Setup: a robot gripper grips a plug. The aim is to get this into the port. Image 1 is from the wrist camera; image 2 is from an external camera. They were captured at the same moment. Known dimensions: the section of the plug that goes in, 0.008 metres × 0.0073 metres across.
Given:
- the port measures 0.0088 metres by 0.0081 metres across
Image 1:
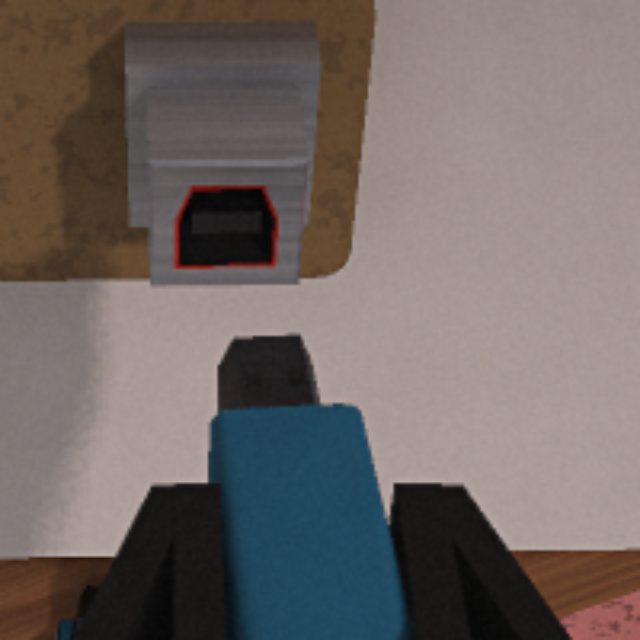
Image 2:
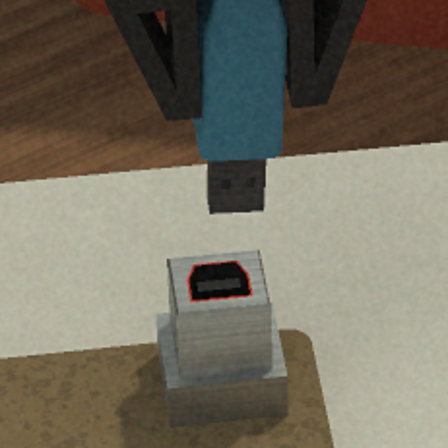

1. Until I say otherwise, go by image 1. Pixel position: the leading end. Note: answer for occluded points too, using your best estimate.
(264, 368)
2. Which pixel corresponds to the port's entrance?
(226, 227)
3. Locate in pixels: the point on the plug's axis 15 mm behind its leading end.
(286, 491)
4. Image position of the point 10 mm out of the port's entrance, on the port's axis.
(231, 294)
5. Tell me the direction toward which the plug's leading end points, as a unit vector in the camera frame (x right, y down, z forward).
[-0.07, -0.76, 0.65]
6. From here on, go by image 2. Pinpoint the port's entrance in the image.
(218, 280)
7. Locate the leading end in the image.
(233, 198)
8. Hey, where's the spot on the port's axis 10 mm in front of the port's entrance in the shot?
(216, 230)
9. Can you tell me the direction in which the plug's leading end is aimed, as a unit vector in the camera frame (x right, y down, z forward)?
[-0.10, 0.78, 0.62]
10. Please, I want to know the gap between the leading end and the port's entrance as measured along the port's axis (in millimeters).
18
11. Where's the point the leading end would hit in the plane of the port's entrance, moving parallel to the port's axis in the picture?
(236, 287)
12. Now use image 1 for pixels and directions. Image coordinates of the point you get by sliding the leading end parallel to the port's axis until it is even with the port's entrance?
(253, 246)
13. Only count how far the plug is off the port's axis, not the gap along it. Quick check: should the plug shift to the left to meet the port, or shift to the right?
It should shift to the left.
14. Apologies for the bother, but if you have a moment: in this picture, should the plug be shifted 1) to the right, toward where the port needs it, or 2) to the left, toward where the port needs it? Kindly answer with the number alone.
2
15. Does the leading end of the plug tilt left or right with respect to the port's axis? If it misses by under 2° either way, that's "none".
left
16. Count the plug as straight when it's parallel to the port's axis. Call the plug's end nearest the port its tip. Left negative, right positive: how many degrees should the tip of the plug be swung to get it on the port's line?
3°
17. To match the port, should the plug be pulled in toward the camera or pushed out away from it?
Pulled in
